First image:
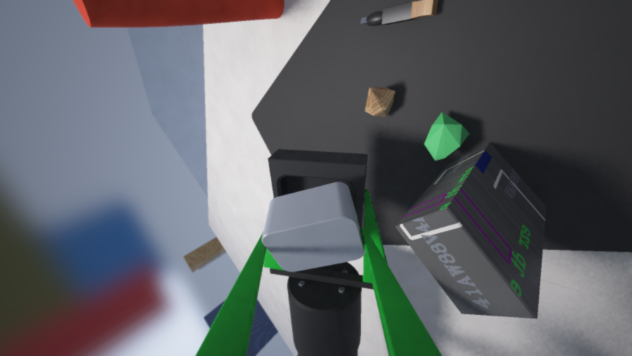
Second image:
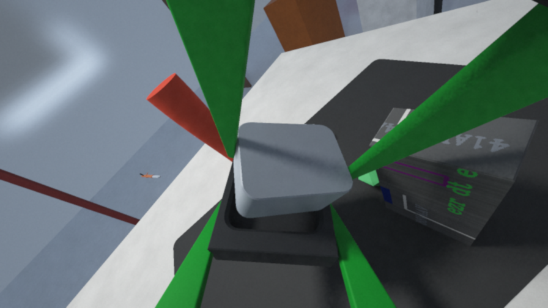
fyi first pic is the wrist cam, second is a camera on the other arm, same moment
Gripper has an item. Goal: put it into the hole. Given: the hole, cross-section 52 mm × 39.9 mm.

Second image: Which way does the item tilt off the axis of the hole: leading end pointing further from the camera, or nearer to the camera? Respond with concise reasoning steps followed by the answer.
Leading end at (279, 180)
20 mm back along its center line: (290, 163)
If it were straight, that would be at (279, 156)
The difference has a component of 5.4 px nearer to the camera
At about 1.51 px/mm, that's 5.4 / 1.51 = 3.6 mm
Its rear end leans asin(3.6 / 20) = 10° that way, so its leading end points further from the camera
Answer: further

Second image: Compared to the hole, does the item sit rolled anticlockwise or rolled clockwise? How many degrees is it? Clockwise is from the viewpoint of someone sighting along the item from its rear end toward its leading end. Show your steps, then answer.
Across its leading end, its midline runs from (235, 182) to (317, 178)
Matched to the hole, that would run from (236, 172) to (319, 187)
So it's rolled about 14° anticlockwise
Answer: anticlockwise, 14°

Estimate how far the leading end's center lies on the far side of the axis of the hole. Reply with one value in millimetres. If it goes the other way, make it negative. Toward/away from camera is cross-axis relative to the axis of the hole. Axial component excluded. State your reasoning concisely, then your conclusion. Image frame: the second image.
The second image: leading end at (279, 180), hole at (274, 196)
The first image: leading end at (314, 211), hole at (315, 204)
Let g be the gap along the axis, d the offset away from the second image's camera, and s the offset to the right in the second image
s ≈ 2.8 mm
In the second image it looks 8.8 mm out along the axis: 0.52 g + 0.86 d - 0.02 s = 8.8
In the first image it looks 4.2 mm out along the axis: 0.61 g - 0.72 d - 0.32 s = 4.2
Solving: g = 12.0 mm, d = 3.1 mm
Answer: 3.1

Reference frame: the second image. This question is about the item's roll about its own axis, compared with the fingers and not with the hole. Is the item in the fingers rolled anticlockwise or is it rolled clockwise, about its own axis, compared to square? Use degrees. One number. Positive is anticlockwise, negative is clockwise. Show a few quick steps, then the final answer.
Across its leading end, its midline runs from (235, 182) to (317, 178)
Square in the fingers, that would run from (236, 170) to (319, 189)
So it's rolled about 17° anticlockwise
Answer: 17

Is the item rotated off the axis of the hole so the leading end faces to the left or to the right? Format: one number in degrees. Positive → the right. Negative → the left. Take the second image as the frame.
-14

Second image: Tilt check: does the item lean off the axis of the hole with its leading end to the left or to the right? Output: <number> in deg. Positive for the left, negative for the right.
14
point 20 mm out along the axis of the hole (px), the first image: (307, 222)
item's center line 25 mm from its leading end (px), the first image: (315, 243)
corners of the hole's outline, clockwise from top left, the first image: (277, 176), (353, 182), (351, 231), (283, 221)
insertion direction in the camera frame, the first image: [0.25, -0.46, 0.86]
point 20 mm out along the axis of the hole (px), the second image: (274, 176)
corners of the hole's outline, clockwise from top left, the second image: (238, 169), (314, 172), (321, 231), (224, 226)
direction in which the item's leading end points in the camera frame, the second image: [-0.24, 0.53, 0.81]
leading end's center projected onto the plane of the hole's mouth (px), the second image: (279, 191)
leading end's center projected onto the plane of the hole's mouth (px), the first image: (318, 200)

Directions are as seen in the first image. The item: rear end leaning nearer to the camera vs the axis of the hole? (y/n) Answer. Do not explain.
no

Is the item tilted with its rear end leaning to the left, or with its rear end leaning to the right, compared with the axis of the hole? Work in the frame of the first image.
right

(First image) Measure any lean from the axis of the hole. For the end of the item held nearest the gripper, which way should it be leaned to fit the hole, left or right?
left
